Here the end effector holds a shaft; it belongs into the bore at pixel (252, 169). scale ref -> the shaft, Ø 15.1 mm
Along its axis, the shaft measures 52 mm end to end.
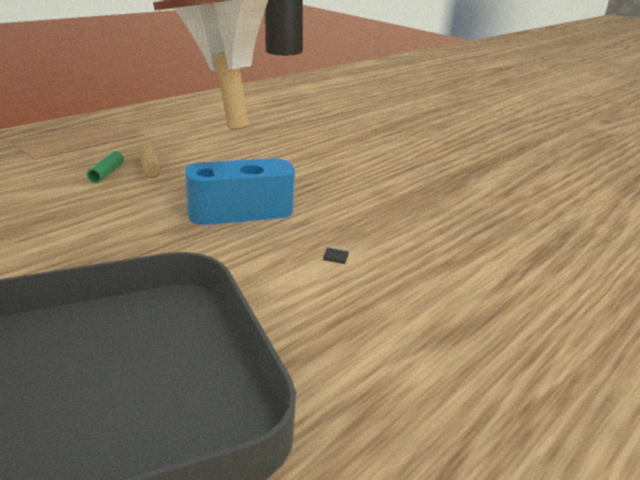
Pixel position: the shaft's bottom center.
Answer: [238, 128]
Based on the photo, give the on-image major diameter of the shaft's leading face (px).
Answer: 16 px
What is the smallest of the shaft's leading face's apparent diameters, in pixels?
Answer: 3 px
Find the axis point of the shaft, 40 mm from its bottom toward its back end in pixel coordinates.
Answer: [228, 70]
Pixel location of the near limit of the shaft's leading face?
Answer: [238, 129]
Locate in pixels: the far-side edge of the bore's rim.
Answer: [251, 165]
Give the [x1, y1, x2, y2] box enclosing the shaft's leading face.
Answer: [230, 126, 246, 130]
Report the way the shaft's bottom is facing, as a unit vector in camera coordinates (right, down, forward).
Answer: [0.11, 0.92, 0.37]
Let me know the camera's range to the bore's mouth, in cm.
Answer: 46.4 cm
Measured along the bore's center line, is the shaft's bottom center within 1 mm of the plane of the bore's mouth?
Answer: no
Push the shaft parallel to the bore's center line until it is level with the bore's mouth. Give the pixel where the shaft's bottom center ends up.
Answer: [238, 179]
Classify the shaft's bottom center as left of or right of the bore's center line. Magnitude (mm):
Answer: left, 10.2 mm
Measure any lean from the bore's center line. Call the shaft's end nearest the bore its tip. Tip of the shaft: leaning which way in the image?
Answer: Right
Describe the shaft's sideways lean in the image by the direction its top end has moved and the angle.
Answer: Left, 9.5°
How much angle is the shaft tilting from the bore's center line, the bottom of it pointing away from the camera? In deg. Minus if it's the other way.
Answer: -8.5
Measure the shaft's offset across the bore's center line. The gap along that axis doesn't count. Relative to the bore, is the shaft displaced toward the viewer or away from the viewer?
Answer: Toward the viewer
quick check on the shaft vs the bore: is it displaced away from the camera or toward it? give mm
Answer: toward the camera, 19.2 mm
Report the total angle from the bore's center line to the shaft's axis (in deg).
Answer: 12.7 deg
